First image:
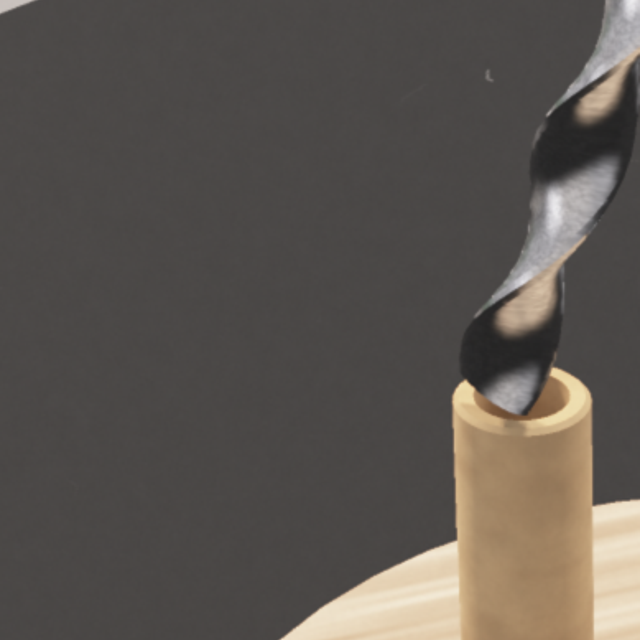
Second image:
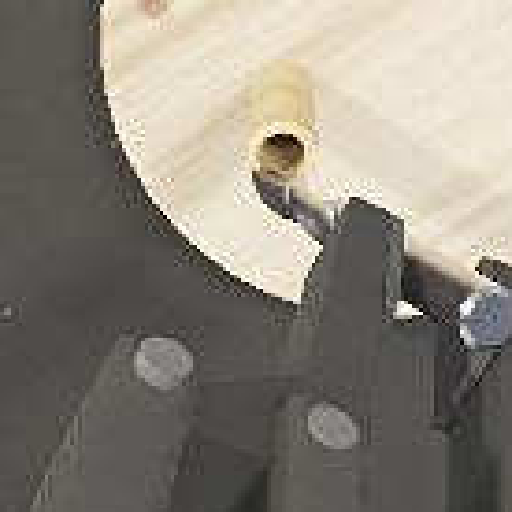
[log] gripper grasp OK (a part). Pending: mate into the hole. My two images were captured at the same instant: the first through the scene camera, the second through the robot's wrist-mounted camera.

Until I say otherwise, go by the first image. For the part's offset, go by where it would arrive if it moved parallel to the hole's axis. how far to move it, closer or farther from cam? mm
farther, 3 mm
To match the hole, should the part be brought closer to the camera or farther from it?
Farther
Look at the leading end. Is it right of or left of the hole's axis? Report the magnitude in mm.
left, 2 mm
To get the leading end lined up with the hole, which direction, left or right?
right
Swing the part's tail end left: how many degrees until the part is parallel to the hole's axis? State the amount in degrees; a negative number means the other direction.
19
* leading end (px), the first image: (493, 389)
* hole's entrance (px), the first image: (521, 395)
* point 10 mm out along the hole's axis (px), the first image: (518, 275)
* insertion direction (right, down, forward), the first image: [0.11, 0.90, 0.42]
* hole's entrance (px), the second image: (281, 156)
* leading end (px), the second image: (271, 182)
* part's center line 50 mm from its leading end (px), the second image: (405, 266)
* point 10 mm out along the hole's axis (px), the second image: (281, 176)
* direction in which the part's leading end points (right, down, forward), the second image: [-0.46, -0.08, 0.89]
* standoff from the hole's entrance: 2 mm
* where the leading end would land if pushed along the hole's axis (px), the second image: (271, 177)
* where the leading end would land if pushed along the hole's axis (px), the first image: (494, 415)
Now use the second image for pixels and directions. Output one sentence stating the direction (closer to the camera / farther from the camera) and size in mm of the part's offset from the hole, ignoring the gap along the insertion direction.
The part is 3 mm farther from the camera.
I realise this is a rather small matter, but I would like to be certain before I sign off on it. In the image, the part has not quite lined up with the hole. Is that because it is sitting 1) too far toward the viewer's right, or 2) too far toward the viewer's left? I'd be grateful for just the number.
2
